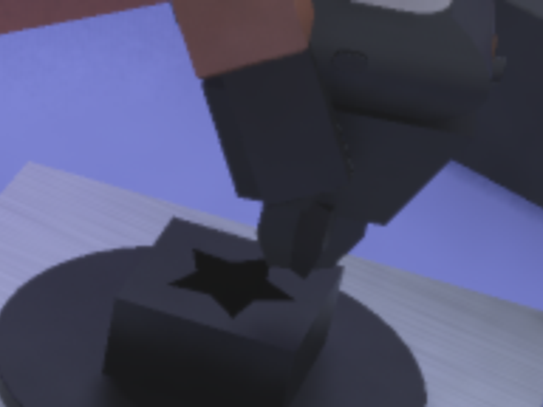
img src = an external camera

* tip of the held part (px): (297, 261)
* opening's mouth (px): (232, 281)
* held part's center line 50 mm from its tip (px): (347, 59)
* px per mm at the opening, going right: 4.3
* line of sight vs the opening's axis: 59.2°
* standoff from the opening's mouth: 11.8 mm
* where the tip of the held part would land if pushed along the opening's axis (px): (287, 304)

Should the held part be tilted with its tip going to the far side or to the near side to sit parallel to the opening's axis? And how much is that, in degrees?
near side, 0.1°

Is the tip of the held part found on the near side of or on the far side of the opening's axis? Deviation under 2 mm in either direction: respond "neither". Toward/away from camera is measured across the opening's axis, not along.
near side

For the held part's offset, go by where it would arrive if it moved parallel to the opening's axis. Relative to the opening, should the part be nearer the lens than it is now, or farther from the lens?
Farther

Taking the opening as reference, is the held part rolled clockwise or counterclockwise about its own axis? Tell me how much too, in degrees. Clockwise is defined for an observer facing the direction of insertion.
counterclockwise, 11.1°

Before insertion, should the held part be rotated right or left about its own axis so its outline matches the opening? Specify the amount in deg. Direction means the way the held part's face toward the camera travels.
left, 11.1°

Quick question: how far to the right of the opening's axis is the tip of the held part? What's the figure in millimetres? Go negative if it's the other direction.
13.6

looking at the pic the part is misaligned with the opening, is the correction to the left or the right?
to the left
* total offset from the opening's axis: 14.6 mm
